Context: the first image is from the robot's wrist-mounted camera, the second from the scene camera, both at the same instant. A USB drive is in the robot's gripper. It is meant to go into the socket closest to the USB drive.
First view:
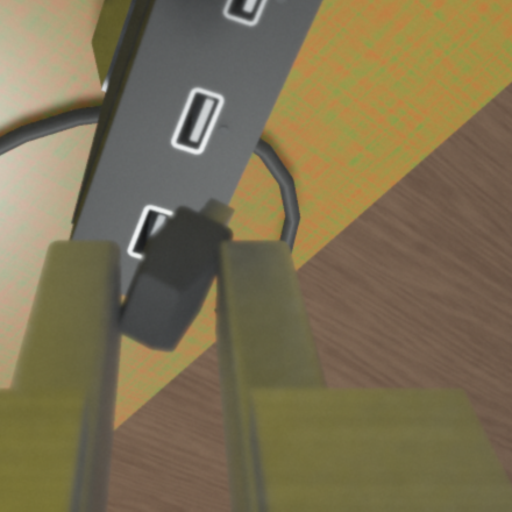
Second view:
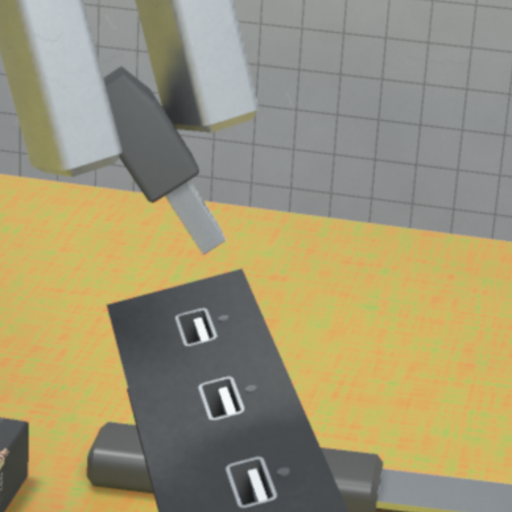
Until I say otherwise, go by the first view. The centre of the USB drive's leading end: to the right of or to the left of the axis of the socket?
right
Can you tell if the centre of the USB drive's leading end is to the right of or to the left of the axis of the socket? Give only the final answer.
right
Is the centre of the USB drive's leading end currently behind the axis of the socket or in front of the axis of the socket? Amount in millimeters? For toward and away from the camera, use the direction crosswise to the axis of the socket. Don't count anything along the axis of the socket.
behind, 3 mm
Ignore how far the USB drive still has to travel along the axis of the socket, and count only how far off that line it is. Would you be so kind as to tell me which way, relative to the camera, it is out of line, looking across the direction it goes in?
Away from the camera
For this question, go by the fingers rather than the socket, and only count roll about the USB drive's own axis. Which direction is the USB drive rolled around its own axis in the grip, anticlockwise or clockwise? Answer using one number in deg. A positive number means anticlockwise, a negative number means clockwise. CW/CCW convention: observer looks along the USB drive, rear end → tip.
-21.2
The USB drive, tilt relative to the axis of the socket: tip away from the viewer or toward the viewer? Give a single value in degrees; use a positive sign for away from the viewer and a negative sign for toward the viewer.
15.6
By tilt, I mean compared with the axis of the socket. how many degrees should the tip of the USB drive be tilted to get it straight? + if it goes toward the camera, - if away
+15.6°
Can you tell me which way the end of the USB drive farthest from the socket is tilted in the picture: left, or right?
Left
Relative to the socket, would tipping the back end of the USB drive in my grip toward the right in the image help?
Yes
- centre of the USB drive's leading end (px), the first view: (210, 233)
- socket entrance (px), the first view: (197, 121)
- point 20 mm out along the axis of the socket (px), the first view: (192, 179)
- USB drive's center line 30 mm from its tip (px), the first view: (151, 308)
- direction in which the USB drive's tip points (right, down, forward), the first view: [0.31, -0.27, 0.91]
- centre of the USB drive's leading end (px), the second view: (211, 240)
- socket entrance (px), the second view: (221, 398)
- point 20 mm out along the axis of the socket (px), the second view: (196, 296)
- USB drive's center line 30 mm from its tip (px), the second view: (112, 87)
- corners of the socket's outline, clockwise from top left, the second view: (201, 385), (229, 377), (242, 411), (212, 419)
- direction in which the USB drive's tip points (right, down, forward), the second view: [0.53, 0.80, 0.29]
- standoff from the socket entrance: 30 mm
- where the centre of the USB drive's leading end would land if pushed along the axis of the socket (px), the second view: (248, 397)
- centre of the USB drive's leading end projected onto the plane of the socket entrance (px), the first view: (215, 137)
